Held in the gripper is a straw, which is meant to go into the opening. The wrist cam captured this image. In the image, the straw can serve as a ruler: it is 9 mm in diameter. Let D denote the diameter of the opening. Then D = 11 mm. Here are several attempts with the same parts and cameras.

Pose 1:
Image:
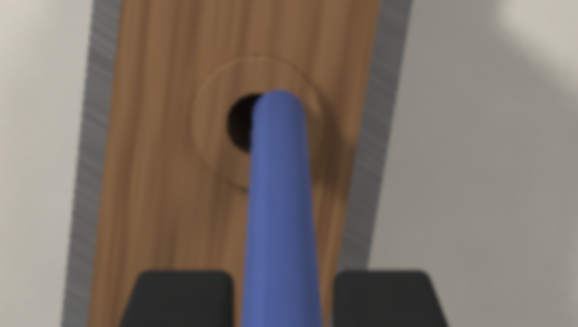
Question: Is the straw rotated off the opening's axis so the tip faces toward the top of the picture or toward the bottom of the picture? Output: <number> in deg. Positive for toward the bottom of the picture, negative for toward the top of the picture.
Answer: -5

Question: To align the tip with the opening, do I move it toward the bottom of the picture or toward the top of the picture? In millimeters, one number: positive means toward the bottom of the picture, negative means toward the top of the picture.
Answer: 2

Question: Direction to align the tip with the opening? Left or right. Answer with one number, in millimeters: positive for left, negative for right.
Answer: 4

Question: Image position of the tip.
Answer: (279, 115)

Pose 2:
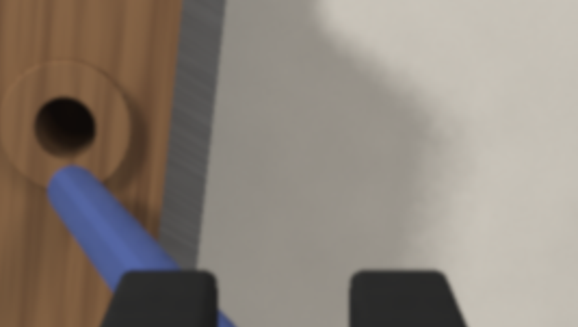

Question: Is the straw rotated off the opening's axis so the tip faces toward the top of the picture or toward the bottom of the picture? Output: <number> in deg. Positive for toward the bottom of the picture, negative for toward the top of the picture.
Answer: 1

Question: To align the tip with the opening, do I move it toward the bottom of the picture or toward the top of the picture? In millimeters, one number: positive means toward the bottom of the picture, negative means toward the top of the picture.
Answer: -10

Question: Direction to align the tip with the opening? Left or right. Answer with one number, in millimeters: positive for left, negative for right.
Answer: 1

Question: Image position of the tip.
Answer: (73, 191)

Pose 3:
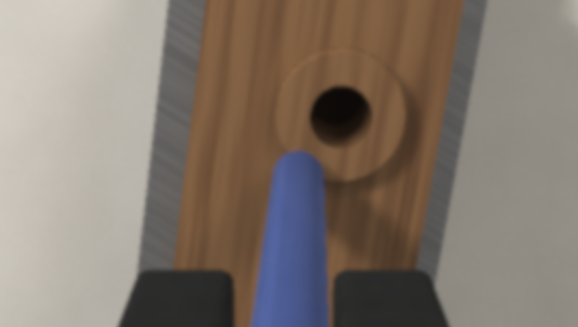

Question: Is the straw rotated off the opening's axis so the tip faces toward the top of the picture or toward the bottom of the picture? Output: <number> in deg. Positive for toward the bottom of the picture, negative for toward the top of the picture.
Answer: 0

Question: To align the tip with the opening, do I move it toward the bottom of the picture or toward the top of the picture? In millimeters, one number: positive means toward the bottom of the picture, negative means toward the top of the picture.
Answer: -10

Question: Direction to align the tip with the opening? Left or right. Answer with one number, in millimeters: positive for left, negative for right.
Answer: -7

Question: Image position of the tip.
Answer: (298, 176)

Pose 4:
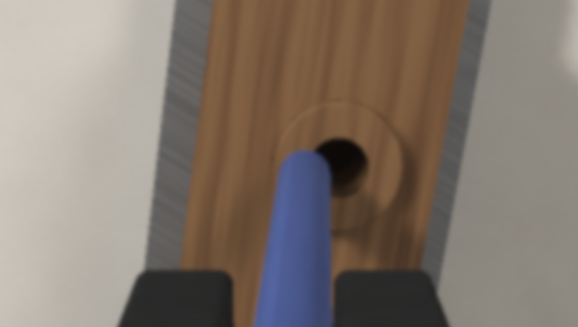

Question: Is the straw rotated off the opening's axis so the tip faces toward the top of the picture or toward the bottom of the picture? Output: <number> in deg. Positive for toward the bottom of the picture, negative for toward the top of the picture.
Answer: 0

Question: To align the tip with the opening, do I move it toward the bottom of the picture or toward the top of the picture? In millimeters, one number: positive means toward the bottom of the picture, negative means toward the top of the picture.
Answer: -1

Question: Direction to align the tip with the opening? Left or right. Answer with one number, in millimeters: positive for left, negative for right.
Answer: -6

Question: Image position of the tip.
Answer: (304, 175)
